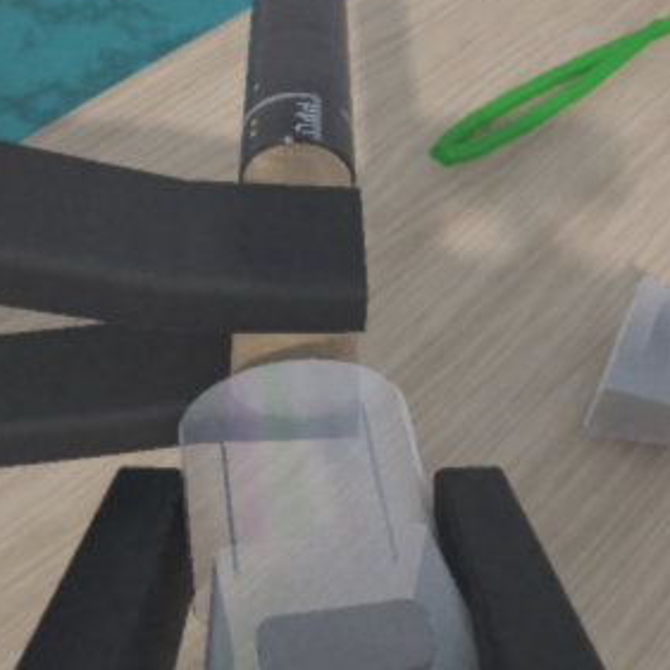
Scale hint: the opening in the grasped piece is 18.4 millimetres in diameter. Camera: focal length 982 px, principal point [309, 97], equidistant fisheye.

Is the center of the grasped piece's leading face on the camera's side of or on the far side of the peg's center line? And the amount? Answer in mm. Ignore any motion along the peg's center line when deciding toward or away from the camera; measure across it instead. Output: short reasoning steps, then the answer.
Leading end at [293, 427], peg at [294, 385]
Gap along the axis ≈ 8.2 mm
Pushed straight on, it lands at [294, 372]
Its miss has a component of 12.9 px towards the camera
Scale that way ≈ 4.16 px/mm
Offset = 12.9 / 4.16 = 3.1 mm
So: 3.1 mm to the camera's side

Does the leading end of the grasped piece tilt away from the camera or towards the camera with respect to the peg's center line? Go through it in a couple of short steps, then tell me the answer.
If it were straight, the grasped piece would be seen about 60° from end-on
It's seen about 57° from end-on
Its rear end leans 60 - 57 = 3° towards the camera, so its leading end points away from the camera
So: Away

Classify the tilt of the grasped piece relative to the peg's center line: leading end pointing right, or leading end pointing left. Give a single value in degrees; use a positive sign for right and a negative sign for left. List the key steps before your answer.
Leading end at [293, 427]
30 mm back along its center line: [329, 649]
If it were straight, that would be at [291, 656]
The difference has a component of 38.0 px right
At about 9.33 px/mm, that's 38.0 / 9.33 = 4.1 mm
Its rear end leans asin(4.1 / 30) = 8° that way, so its leading end points left
So: -8

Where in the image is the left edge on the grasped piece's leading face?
[179, 436]

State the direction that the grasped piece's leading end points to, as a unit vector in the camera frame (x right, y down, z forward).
[-0.14, -0.60, 0.79]

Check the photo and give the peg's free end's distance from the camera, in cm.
13.1 cm

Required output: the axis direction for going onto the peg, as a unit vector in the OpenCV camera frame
[0.00, -0.65, 0.76]
